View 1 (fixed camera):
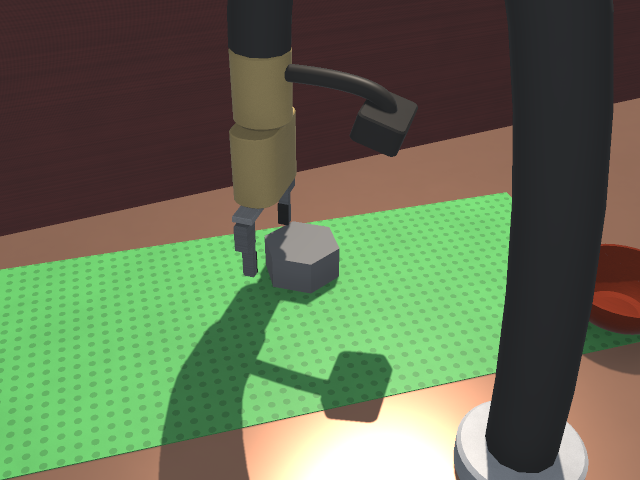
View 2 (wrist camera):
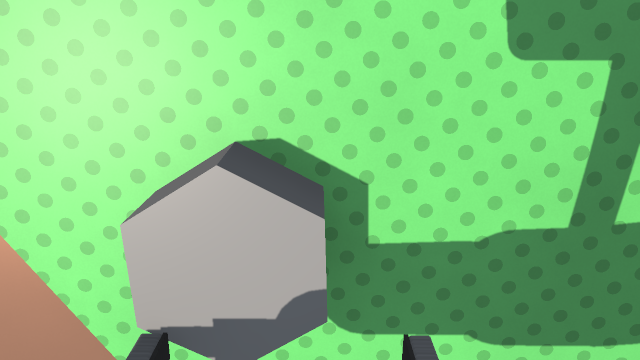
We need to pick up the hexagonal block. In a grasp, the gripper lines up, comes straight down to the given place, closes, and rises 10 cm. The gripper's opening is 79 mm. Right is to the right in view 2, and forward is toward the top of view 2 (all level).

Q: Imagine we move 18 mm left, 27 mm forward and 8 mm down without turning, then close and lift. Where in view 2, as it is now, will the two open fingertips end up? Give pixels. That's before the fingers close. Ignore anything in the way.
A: (116, 262) and (350, 264)

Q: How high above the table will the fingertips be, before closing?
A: 27 mm

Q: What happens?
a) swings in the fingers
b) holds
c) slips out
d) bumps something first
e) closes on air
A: b
